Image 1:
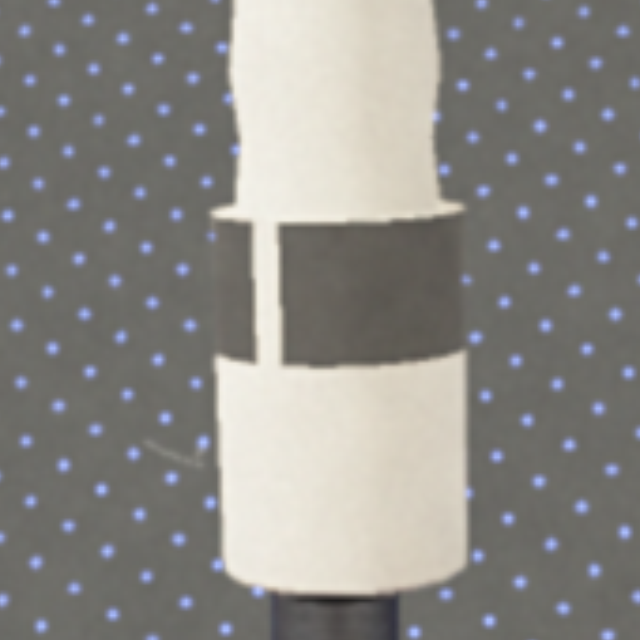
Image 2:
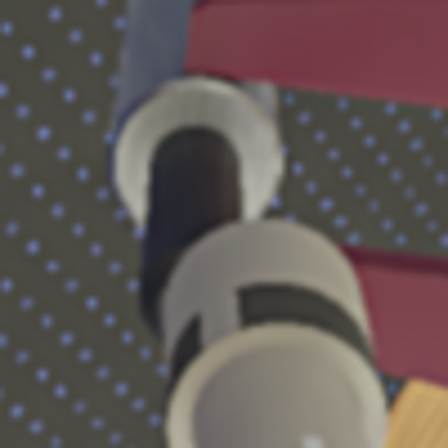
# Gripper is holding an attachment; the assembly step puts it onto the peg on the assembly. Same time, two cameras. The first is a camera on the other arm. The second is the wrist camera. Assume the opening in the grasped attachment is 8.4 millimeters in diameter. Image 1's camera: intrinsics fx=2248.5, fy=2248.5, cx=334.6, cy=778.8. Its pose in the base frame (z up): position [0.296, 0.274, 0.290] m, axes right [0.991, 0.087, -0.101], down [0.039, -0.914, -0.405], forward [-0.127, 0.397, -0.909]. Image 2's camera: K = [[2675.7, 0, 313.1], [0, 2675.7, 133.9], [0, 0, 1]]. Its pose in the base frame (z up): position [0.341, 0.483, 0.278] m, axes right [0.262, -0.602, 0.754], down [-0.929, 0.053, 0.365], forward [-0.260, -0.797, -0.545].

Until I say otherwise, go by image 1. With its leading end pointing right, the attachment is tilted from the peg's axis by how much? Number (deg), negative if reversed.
+1.3
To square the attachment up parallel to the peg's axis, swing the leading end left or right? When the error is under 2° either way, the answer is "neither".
neither
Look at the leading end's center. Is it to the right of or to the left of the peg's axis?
right
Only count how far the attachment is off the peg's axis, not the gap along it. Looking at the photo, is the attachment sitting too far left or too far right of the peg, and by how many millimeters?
Too far right, 0.6 mm
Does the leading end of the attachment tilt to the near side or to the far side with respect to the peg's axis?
far side
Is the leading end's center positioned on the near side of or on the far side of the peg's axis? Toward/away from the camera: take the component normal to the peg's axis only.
near side
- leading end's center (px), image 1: (345, 567)
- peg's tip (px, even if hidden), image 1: (335, 565)
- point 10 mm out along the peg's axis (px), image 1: (335, 397)
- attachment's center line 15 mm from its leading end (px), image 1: (339, 302)
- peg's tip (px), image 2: (192, 306)
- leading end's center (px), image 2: (262, 310)
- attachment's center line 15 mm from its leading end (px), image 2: (273, 395)
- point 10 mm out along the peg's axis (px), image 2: (191, 357)
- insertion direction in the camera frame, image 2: [-0.04, -0.28, 0.96]
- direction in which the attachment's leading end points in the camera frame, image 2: [-0.07, -0.30, 0.95]
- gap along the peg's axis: 0.9 mm
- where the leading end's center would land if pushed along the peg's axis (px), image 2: (262, 305)
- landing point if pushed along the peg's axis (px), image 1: (345, 582)
